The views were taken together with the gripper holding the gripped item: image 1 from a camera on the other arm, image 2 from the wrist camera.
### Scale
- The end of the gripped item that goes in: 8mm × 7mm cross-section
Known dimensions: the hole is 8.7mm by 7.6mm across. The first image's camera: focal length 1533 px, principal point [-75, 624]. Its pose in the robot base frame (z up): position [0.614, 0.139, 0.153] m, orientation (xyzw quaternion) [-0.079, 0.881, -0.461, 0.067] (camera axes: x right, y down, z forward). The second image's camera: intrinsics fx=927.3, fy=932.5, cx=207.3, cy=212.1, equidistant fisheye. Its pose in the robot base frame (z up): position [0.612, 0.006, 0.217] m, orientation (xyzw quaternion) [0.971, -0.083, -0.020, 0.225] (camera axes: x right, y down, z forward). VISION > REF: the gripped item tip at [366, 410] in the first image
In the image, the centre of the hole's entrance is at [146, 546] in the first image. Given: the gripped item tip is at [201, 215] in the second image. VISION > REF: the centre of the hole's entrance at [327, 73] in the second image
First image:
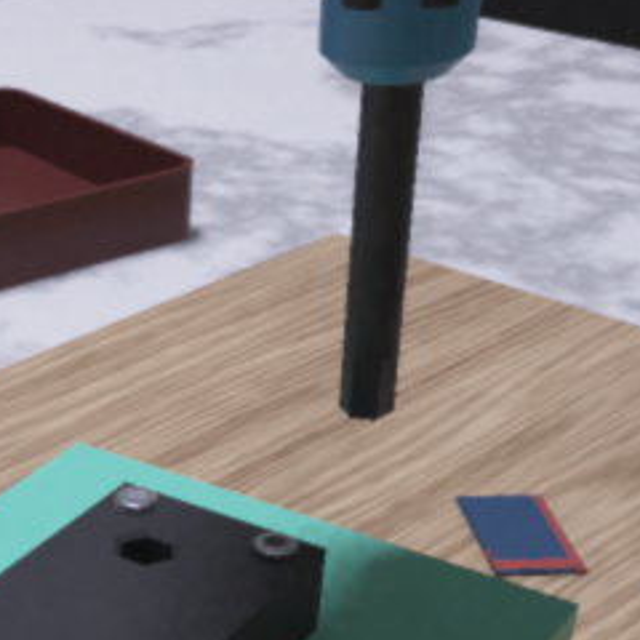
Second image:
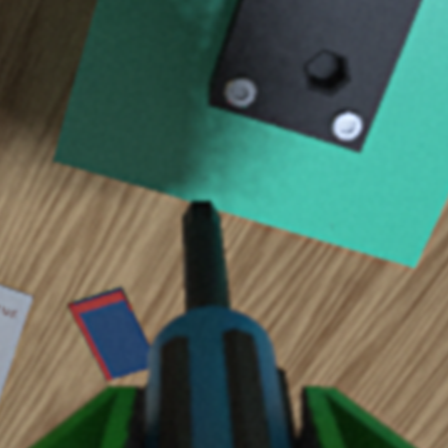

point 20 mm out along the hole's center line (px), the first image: [151, 424]
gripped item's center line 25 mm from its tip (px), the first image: [379, 250]
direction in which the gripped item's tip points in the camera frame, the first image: [0.09, 0.82, 0.56]
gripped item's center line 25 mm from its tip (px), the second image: [205, 274]
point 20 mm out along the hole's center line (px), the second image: [339, 105]
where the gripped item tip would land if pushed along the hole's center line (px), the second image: [201, 188]
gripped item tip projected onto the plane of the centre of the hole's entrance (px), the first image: [355, 488]

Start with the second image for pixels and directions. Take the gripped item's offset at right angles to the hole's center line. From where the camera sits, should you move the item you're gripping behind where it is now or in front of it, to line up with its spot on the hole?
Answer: In front

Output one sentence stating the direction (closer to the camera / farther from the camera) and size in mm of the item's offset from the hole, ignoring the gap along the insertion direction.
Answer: The item is 21.7 mm farther from the camera.

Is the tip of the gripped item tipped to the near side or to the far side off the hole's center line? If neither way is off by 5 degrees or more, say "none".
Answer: none

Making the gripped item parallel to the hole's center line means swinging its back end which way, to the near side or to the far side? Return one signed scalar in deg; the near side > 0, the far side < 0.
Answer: -0.6

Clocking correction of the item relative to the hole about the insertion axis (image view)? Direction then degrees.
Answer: CW 17.8 deg

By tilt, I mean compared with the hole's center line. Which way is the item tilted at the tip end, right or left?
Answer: Left

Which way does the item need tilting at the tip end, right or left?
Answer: Right
